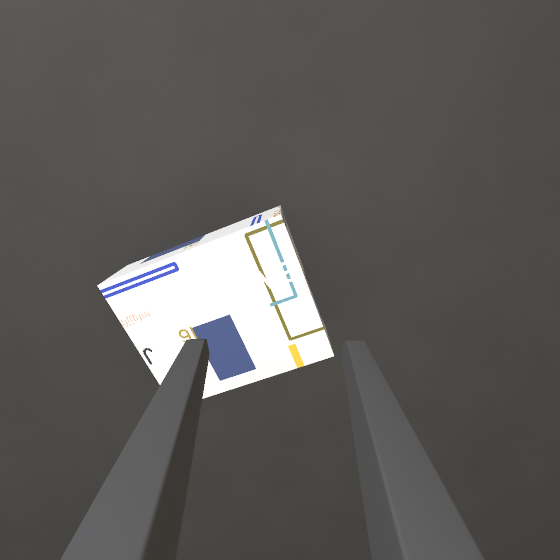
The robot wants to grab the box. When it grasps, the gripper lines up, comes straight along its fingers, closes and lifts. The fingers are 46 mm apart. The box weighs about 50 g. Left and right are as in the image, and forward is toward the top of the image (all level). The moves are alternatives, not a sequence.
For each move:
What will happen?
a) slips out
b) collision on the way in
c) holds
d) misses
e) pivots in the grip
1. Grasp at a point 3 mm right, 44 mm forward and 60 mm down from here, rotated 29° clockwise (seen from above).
a
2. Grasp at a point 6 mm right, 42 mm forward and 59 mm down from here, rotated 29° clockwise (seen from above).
a
